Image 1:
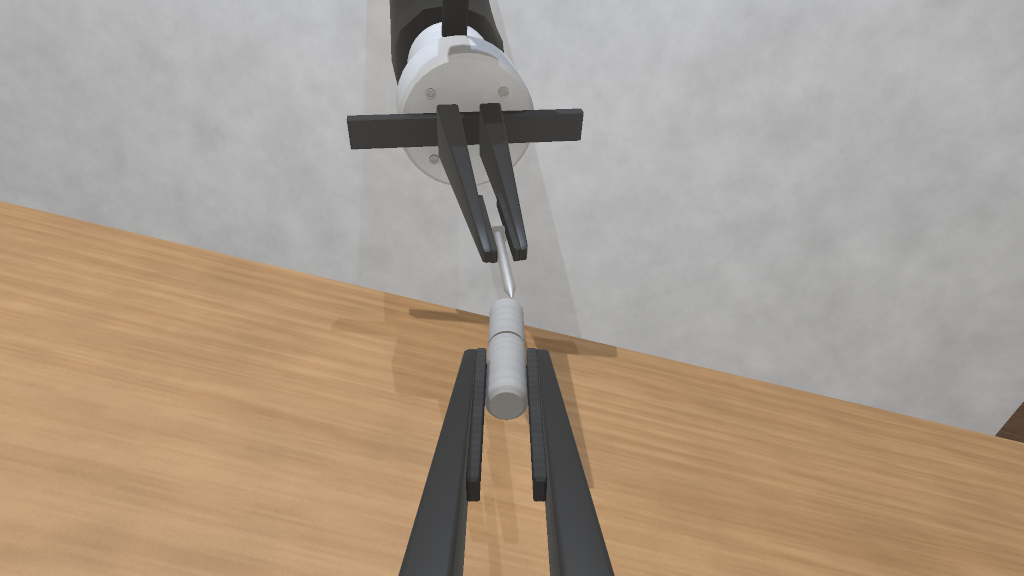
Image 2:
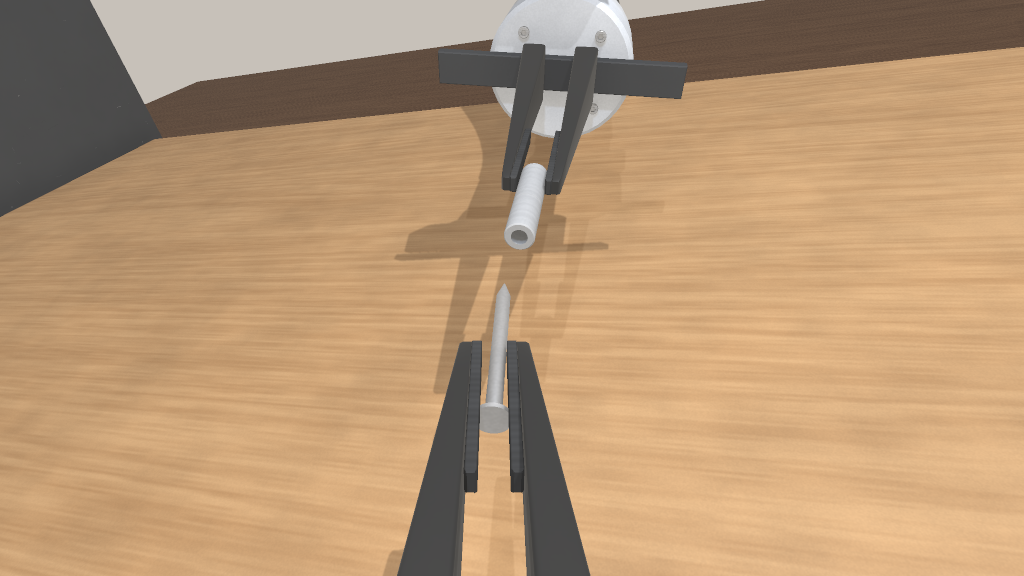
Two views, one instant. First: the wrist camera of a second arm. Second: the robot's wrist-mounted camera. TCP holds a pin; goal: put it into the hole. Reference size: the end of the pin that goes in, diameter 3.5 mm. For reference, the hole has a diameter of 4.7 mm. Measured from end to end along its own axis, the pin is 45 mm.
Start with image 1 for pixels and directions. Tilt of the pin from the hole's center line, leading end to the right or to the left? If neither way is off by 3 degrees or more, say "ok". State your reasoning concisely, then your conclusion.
Leading end at (511, 297)
30 mm back along its center line: (501, 252)
If it were straight, that would be at (511, 256)
The difference has a component of 9.2 px to the left
At about 2.99 px/mm, that's 9.2 / 2.99 = 3.1 mm
Its rear end leans asin(3.1 / 30) = 6° that way, so its leading end points to the right
Final answer: right
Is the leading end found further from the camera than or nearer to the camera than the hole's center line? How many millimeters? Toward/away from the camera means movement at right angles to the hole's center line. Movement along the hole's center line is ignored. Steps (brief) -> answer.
Image 1: leading end at (511, 297), hole at (506, 312)
Image 2: leading end at (504, 284), hole at (519, 237)
Let g be the gap along the axis, d the offset away from image 1's camera, and s the offset to the right in image 1
s ≈ 1.5 mm
In image 1 it looks 4.1 mm out along the axis: 0.49 g - 0.87 d + 0.01 s = 4.1
In image 2 it looks 12.6 mm out along the axis: 0.55 g + 0.82 d + 0.14 s = 12.6
Solving: g = 16.1 mm, d = 4.3 mm
Final answer: further, 4.3 mm
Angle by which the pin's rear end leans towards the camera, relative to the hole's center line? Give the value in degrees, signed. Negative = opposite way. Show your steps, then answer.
Leading end at (511, 297)
30 mm back along its center line: (501, 252)
If it were straight, that would be at (511, 256)
The difference has a component of 3.4 px nearer to the camera
At about 2.74 px/mm, that's 3.4 / 2.74 = 1.2 mm
Its rear end leans asin(1.2 / 30) = 2° that way, so its leading end points further from the camera
Final answer: 2
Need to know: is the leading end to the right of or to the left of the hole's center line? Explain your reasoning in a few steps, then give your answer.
Leading end at (511, 297), hole at (506, 312)
Gap along the axis ≈ 16.1 mm
Pushed straight in, it lands at (512, 326)
Its miss has a component of 5.7 px to the right
Scale that way ≈ 3.82 px/mm
Offset = 5.7 / 3.82 = 1.5 mm
Final answer: right
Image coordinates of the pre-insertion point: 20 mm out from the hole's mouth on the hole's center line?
(506, 278)
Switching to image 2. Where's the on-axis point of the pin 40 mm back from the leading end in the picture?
(494, 400)
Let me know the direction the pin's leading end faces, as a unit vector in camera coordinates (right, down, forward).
[0.05, -0.58, 0.81]
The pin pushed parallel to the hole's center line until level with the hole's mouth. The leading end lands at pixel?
(513, 249)
